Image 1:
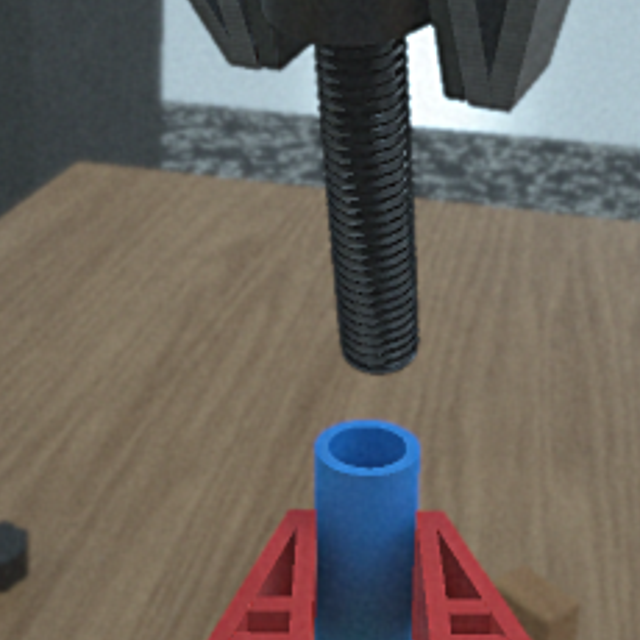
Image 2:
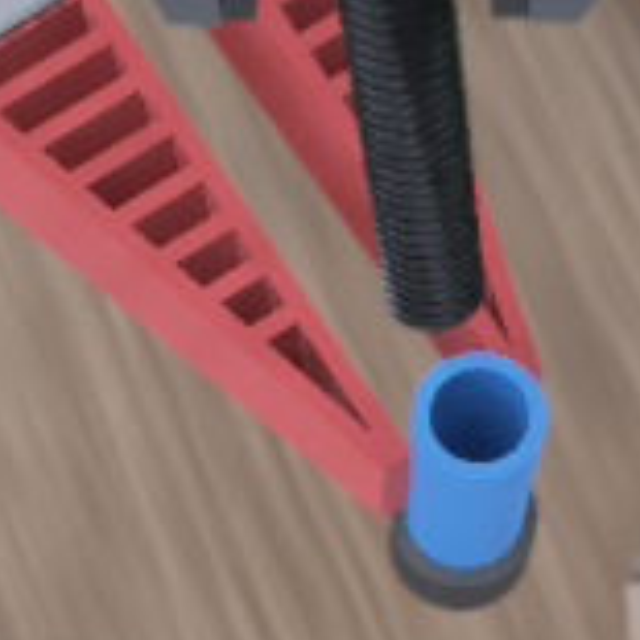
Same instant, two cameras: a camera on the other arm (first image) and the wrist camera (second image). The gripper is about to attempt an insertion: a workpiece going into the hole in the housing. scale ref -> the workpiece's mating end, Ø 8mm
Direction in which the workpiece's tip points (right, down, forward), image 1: [0.06, 0.82, 0.57]
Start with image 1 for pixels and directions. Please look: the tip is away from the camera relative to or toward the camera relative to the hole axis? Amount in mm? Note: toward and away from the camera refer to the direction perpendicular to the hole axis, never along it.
6.2 mm toward
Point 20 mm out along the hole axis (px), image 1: (372, 270)
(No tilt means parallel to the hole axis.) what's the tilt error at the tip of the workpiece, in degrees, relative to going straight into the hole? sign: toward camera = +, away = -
-20°
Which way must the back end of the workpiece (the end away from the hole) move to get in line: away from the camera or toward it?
Away from the camera
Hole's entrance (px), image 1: (367, 446)
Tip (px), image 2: (435, 295)
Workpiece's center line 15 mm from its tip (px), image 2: (417, 158)
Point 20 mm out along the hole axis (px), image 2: (492, 327)
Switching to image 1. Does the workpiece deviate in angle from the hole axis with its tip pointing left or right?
Right
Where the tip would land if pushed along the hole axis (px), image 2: (430, 361)
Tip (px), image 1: (379, 347)
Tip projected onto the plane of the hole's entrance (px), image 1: (376, 479)
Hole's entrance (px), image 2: (479, 415)
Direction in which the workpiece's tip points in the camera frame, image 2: [0.17, 0.52, 0.84]
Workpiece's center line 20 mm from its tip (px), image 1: (369, 185)
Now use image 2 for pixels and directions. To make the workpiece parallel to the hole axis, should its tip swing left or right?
Left
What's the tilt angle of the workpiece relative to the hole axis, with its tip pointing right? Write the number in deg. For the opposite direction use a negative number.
9
